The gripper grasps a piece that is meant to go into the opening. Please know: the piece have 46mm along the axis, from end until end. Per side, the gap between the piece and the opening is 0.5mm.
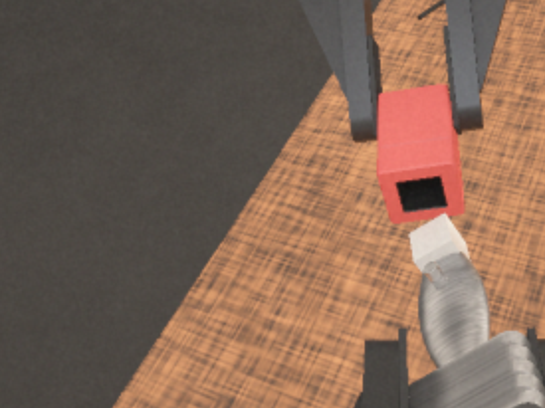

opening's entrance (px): (421, 194)
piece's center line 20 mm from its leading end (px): (453, 311)
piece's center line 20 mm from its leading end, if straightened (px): (443, 336)

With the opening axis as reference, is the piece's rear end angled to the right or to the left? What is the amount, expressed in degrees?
5.1° right

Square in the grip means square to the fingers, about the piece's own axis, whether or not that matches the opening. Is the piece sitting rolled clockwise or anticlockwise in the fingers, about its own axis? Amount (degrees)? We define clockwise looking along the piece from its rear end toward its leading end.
31.9° anticlockwise

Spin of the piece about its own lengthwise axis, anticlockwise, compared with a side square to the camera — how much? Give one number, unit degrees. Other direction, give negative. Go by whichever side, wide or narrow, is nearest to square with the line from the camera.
20.2
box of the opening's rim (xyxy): [396, 176, 446, 212]

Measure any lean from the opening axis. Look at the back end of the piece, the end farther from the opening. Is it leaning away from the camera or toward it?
Toward it

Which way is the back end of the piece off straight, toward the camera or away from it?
Toward the camera, by 15.4°.

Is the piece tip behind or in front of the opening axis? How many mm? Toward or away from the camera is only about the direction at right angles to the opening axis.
3 mm in front

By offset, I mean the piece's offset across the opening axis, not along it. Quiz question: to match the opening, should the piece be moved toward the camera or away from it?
Away from it

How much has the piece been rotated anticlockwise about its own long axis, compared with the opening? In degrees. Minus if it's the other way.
19.8

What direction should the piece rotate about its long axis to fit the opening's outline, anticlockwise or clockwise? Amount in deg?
19.8° clockwise
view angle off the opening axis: 47.8°
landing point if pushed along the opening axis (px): (434, 183)
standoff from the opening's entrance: 13 mm
